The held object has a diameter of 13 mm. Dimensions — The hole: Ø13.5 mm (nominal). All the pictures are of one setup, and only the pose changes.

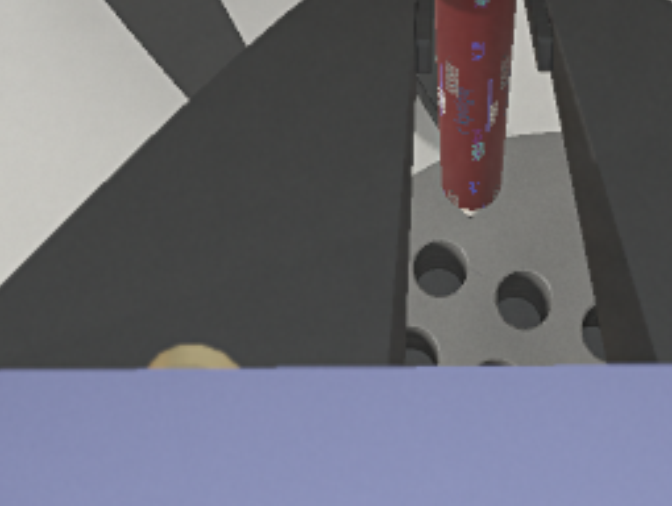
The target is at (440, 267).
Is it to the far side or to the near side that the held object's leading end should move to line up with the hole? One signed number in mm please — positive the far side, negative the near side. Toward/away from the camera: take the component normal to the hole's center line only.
-6.5
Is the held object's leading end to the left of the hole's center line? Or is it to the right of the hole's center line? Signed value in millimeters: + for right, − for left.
5.8
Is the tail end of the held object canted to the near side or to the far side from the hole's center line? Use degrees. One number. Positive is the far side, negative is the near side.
2
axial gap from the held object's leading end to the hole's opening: 21.9 mm

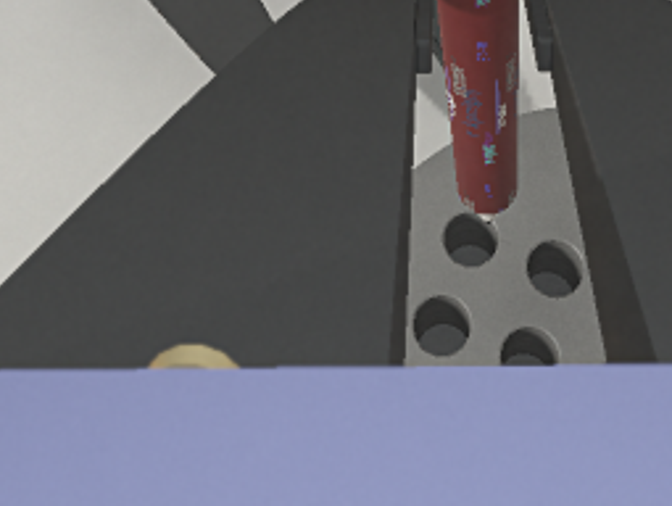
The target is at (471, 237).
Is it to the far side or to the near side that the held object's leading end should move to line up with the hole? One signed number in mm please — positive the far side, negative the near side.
2.0
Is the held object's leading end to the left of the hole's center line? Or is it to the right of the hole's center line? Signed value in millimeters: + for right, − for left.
4.1
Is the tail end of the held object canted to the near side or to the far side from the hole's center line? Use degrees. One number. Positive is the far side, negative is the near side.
1
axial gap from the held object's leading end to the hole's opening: 18.0 mm

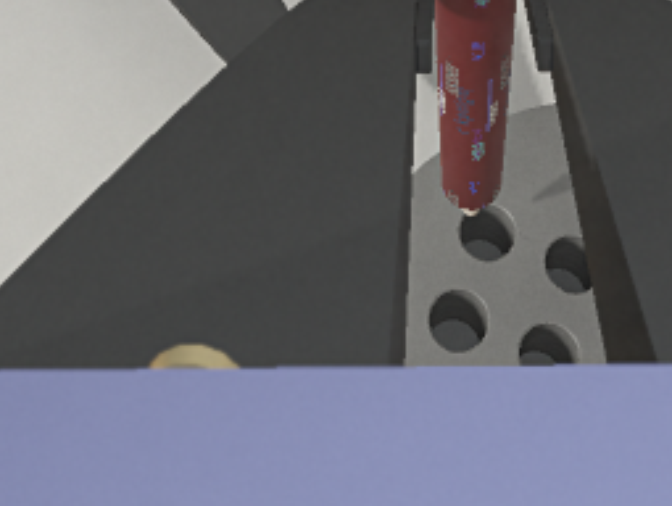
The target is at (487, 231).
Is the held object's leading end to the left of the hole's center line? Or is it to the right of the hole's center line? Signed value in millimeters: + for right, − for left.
-4.7
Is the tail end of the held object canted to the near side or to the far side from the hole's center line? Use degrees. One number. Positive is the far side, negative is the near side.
-1
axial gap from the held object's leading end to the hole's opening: 10.6 mm

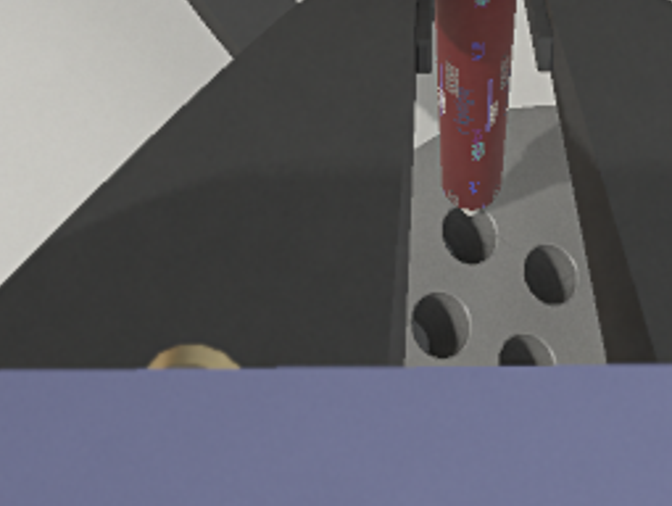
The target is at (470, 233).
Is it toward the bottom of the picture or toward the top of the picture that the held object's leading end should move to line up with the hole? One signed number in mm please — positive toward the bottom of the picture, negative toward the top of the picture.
3.8
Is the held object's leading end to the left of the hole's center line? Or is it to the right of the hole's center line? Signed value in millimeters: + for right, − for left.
-0.3
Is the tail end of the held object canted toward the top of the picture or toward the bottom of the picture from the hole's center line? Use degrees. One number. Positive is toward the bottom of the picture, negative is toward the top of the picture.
-3
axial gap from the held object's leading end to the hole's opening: 1.1 mm

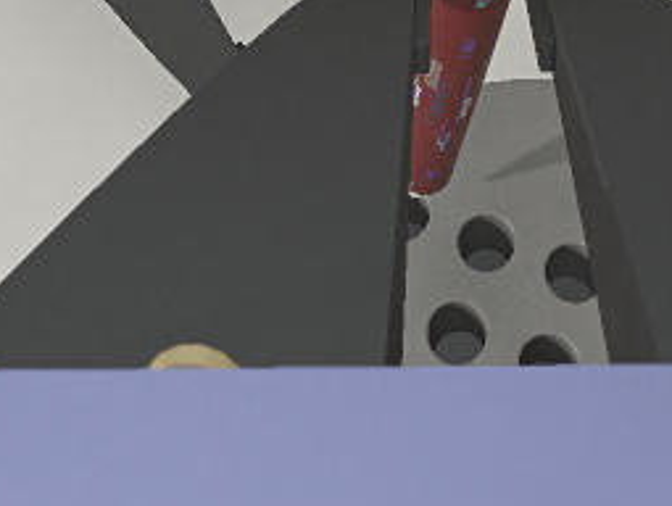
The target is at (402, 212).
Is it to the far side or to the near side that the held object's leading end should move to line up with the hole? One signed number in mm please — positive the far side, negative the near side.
1.0
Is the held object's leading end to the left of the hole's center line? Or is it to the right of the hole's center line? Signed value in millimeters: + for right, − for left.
3.7
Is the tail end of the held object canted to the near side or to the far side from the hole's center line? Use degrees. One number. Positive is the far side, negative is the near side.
-4
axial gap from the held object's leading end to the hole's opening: 10.8 mm

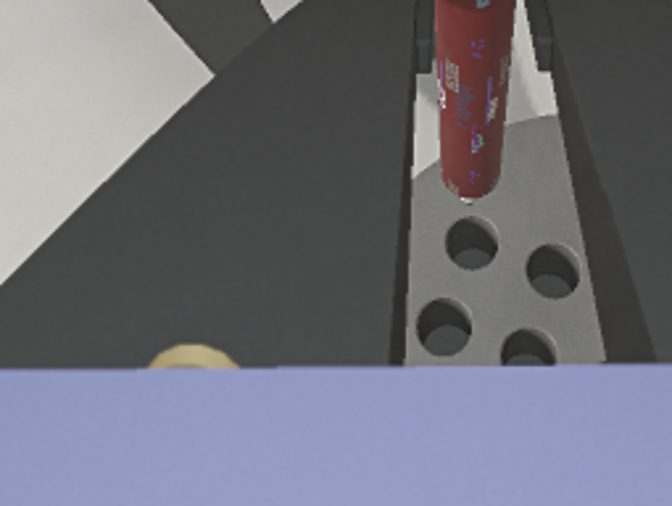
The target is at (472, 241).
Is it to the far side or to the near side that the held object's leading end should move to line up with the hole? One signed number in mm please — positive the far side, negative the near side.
-0.1
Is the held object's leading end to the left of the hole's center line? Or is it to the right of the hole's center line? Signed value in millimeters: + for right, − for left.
-0.2
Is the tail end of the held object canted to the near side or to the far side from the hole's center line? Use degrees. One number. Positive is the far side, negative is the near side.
-2
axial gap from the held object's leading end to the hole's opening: 27.0 mm

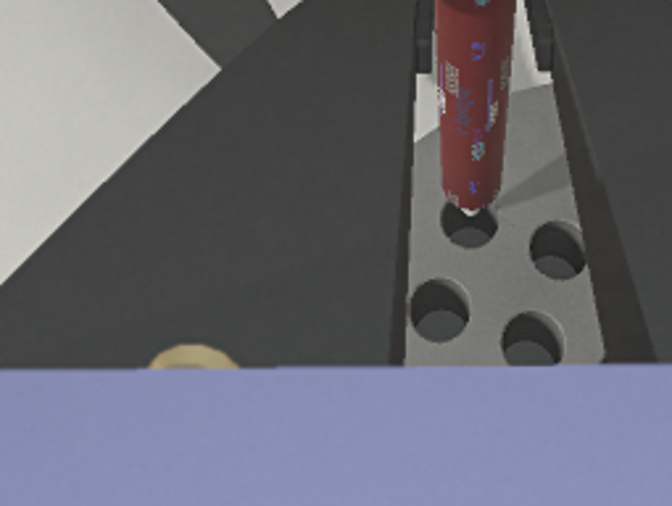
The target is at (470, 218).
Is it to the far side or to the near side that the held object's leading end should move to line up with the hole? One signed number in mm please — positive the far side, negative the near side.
0.0
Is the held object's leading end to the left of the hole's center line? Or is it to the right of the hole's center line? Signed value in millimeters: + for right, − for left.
0.0
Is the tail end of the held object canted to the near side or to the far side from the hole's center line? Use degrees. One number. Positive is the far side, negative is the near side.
0
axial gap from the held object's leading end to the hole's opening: 1.8 mm
